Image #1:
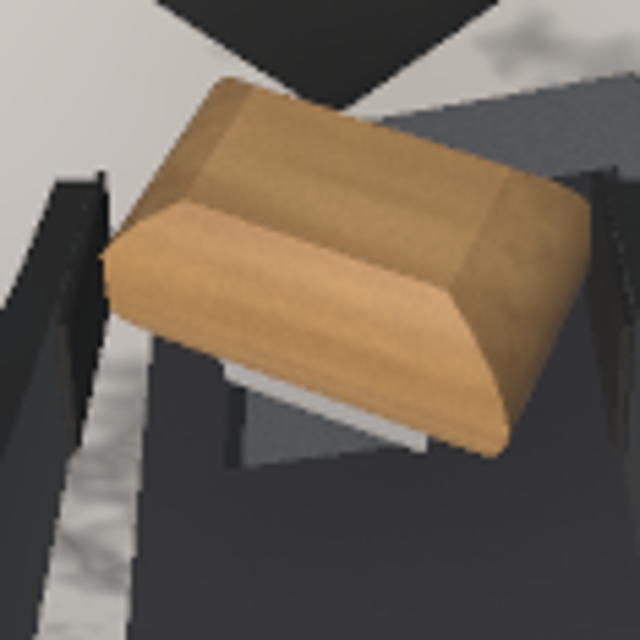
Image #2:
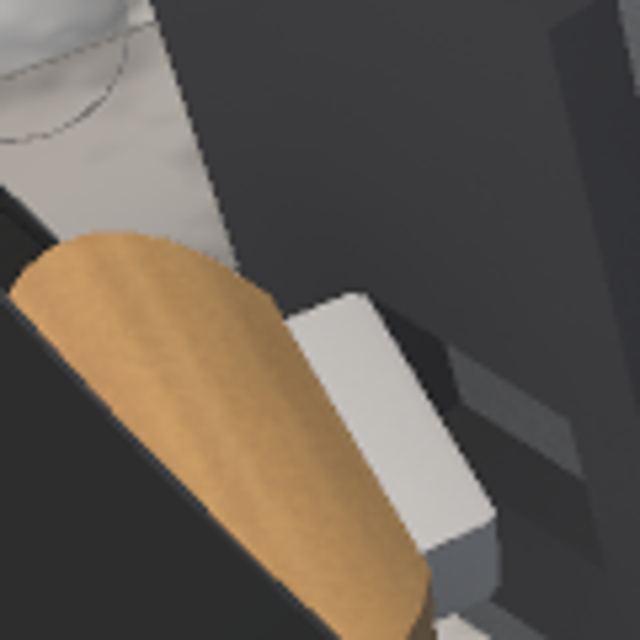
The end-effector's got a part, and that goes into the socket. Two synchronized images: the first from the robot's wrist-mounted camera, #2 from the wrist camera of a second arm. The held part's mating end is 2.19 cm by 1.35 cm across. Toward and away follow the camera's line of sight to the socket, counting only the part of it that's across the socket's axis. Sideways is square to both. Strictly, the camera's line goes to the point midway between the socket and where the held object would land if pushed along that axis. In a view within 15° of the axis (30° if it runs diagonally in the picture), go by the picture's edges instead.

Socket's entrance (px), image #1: [341, 386]
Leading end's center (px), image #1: [351, 367]
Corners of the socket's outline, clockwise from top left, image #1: [231, 339], [455, 304], [459, 436], [224, 469]
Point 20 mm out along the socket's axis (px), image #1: [285, 270]
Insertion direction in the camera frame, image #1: [0.28, 0.60, 0.75]
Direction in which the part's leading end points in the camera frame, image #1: [0.02, 0.62, 0.78]
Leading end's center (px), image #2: [433, 441]
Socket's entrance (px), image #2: [483, 430]
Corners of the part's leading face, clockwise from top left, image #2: [366, 295], [496, 512], [498, 583], [374, 374]
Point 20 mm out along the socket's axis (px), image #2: [267, 576]
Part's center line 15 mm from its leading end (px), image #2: [244, 524]
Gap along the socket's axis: 3.2 mm
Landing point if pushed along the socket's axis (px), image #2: [466, 418]
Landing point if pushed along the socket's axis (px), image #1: [359, 385]
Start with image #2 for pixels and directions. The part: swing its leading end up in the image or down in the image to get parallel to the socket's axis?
Up
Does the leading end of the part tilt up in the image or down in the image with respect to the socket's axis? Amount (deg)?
Down, 10.1°
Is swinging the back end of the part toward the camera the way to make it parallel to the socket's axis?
Yes
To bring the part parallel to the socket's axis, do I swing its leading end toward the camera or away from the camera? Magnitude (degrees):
Away, 10.7°
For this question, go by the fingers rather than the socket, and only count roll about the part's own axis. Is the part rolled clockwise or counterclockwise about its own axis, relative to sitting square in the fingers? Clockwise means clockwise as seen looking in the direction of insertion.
Clockwise
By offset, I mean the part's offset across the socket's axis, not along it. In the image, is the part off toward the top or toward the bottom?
Top
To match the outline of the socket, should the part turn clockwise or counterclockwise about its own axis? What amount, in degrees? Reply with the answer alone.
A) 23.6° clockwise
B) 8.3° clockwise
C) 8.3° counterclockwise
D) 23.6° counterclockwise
D
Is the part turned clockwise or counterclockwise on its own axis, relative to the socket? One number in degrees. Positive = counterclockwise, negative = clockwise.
-23.6
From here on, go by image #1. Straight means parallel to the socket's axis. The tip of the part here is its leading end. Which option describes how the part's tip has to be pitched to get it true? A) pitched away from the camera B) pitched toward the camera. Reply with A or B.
B
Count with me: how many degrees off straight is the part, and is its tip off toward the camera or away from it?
5.3 degrees, away from the camera.
